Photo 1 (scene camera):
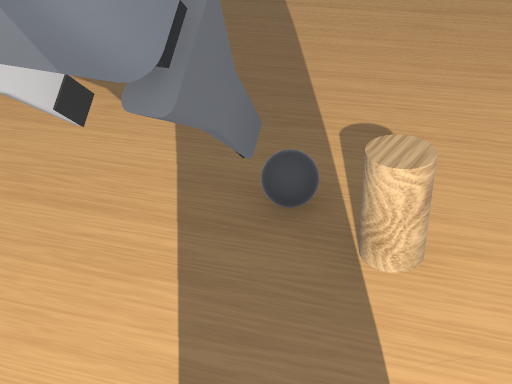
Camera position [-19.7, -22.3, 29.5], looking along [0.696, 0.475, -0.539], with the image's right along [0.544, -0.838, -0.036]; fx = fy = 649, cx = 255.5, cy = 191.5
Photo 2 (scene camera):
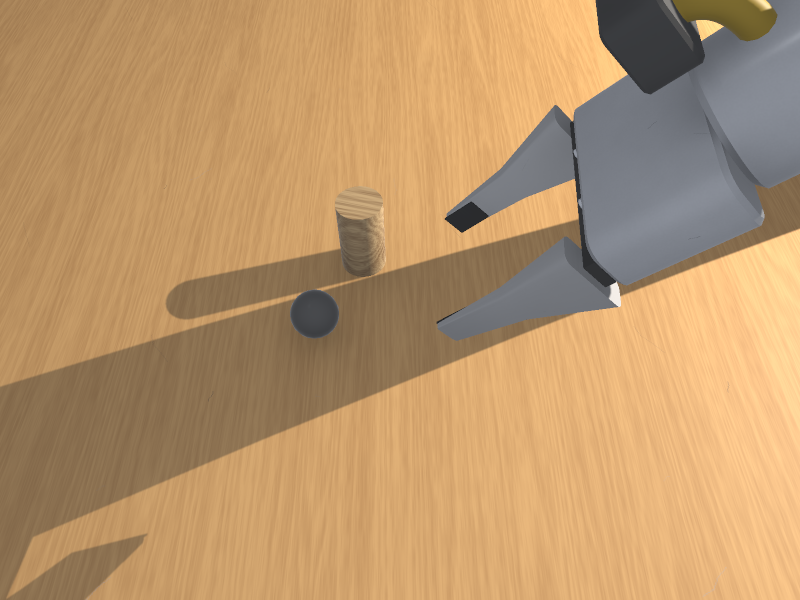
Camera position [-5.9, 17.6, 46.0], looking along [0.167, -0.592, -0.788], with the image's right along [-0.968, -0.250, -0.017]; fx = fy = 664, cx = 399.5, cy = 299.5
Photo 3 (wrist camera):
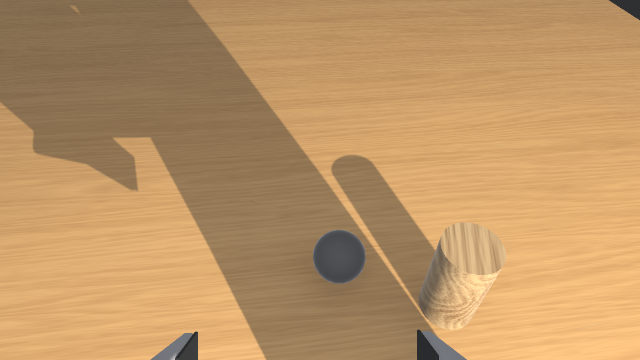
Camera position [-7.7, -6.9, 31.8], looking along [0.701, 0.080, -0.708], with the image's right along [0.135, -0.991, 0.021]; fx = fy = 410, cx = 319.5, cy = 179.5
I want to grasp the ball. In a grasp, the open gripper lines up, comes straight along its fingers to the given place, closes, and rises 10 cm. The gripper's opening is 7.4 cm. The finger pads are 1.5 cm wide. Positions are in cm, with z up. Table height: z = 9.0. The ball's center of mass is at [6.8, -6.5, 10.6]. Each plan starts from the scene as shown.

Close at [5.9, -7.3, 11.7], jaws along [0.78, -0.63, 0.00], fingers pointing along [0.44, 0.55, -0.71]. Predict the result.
A finger hits the wooden cylinder on the way in.

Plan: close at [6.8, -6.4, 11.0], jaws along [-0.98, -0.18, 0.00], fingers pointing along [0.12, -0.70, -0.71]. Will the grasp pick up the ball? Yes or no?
Yes

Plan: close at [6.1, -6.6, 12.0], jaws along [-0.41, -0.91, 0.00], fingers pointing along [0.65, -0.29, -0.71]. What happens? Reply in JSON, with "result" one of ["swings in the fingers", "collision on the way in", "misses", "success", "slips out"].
{"result": "slips out"}

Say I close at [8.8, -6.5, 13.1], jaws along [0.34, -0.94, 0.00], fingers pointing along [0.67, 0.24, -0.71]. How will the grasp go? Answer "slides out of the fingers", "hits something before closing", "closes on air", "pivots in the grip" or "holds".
closes on air
